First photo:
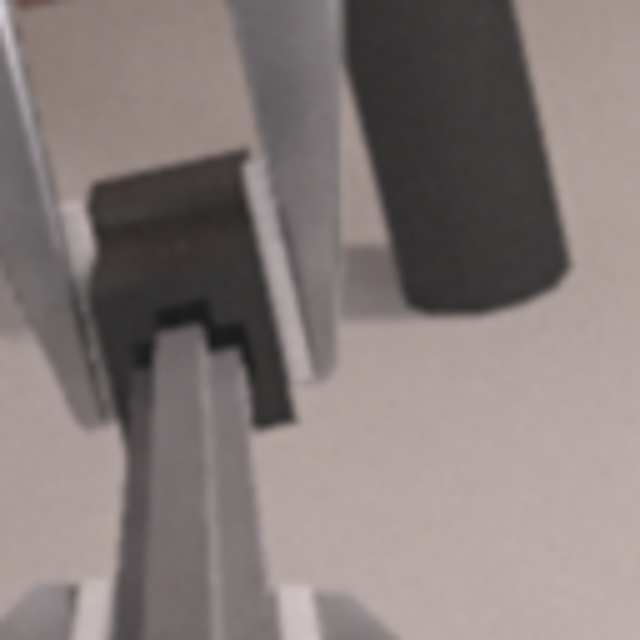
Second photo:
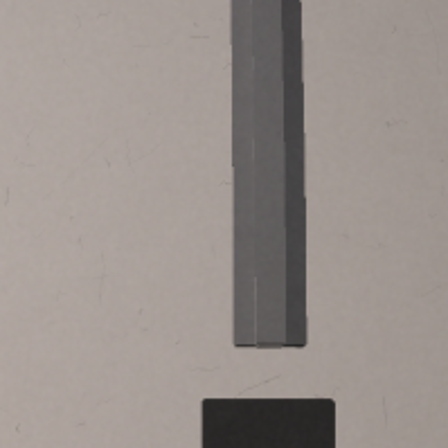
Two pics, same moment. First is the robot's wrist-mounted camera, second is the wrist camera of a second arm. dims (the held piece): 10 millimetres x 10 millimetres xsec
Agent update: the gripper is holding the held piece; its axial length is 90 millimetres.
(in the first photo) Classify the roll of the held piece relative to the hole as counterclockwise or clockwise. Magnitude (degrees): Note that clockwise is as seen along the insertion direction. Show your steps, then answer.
Across its leading end, its midline runs from [138, 390] to [242, 368]
Matched to the hole, that would run from [138, 390] to [242, 368]
So it's rolled about 0°
Answer: 0°
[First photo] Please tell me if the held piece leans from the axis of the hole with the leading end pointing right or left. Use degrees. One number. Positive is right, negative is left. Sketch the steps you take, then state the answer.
Leading end at [190, 379]
50 mm back along its center line: [193, 543]
If it were straight, that would be at [196, 542]
The difference has a component of 2.9 px left
At about 13.87 px/mm, that's 2.9 / 13.87 = 0.2 mm
Its back end leans asin(0.2 / 50) = 0° that way
Answer: 0
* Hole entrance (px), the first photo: [193, 359]
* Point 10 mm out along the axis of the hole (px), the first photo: [194, 383]
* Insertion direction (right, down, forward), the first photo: [0.06, -0.32, 0.94]
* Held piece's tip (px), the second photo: [269, 347]
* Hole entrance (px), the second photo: [266, 398]
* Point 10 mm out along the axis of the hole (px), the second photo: [266, 326]
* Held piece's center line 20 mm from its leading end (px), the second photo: [268, 205]
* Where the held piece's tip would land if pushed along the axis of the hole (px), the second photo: [269, 398]
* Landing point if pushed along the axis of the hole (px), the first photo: [189, 362]
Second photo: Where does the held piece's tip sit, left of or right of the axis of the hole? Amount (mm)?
0.4 mm right
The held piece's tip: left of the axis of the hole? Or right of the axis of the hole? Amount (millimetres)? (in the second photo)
0.4 mm right
